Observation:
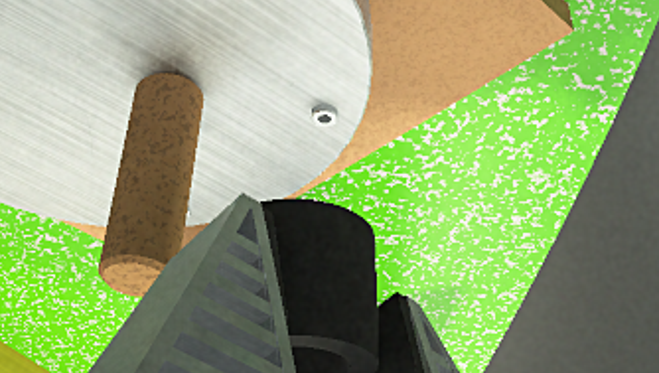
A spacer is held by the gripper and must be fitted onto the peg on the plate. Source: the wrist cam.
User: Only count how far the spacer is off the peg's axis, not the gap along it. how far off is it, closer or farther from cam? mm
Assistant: closer, 31.4 mm
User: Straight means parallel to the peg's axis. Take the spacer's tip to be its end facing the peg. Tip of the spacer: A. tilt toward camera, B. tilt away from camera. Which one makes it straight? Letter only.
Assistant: B
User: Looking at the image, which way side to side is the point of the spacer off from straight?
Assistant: Left
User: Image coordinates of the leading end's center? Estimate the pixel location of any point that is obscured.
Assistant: x=293, y=238
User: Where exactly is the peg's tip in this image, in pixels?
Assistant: x=136, y=280
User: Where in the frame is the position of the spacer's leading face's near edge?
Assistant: x=306, y=197
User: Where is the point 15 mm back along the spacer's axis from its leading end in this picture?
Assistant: x=291, y=342
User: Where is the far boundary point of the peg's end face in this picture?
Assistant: x=135, y=296
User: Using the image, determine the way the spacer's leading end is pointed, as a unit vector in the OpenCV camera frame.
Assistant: [0.09, -0.89, 0.46]
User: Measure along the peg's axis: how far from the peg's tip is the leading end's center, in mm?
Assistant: 7.5 mm
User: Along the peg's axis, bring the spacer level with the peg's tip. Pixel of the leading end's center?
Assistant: x=296, y=193
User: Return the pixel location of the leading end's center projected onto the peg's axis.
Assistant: x=129, y=320
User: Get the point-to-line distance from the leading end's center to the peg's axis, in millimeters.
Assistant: 38.6 mm
